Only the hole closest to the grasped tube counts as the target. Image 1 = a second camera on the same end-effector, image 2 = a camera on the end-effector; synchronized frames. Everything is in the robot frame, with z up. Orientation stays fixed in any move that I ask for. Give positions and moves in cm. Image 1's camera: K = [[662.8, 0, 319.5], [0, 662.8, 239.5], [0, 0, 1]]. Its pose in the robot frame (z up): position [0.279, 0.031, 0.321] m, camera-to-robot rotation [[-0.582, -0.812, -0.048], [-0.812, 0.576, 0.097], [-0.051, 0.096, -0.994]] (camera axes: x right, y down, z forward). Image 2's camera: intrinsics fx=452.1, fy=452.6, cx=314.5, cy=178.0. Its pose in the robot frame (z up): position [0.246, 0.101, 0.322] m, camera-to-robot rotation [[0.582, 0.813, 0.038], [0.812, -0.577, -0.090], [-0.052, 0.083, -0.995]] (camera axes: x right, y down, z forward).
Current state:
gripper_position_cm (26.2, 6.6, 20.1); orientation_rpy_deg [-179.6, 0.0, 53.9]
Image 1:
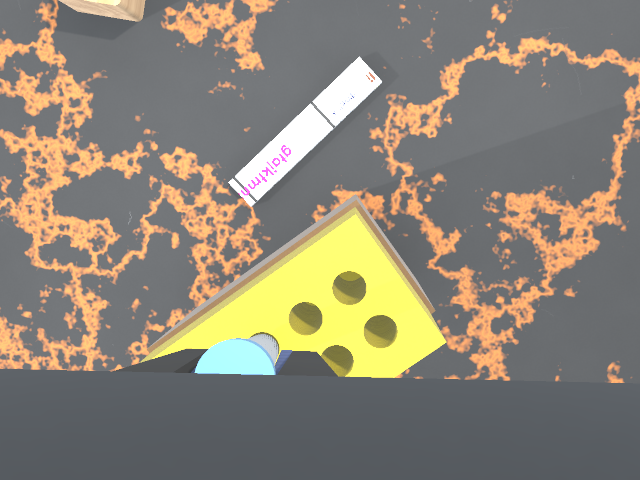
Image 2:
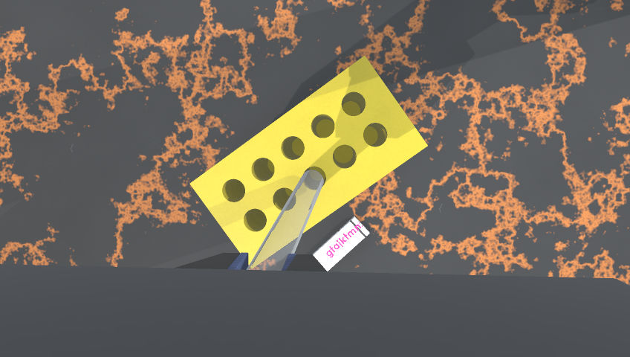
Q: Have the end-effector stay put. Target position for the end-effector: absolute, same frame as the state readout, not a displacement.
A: (26.2, 6.6, 20.1)
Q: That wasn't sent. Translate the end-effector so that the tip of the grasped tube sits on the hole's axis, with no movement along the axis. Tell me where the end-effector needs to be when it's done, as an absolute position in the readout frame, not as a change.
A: (26.2, 6.7, 20.1)
